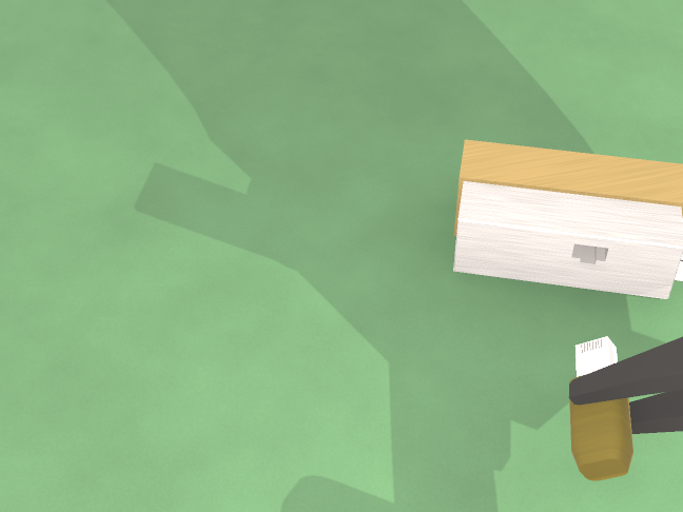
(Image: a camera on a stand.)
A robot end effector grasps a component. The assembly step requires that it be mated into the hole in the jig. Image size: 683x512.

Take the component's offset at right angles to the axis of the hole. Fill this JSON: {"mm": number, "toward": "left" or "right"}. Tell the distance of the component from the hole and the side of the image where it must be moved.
{"mm": 2, "toward": "left"}
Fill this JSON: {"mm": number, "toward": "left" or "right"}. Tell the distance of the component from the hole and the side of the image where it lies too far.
{"mm": 2, "toward": "right"}
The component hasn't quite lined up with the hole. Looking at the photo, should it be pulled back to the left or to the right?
It should be pulled back to the left.
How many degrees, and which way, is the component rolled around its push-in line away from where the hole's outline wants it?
35° counterclockwise.
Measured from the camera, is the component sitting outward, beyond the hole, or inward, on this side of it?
Inward
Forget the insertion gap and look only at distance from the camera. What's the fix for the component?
Move it away from the camera.
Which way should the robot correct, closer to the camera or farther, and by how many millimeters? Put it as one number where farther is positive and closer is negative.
+2 mm
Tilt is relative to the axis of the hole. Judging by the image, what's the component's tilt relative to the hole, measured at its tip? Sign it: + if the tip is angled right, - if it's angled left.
-3°
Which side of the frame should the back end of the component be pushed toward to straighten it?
Left
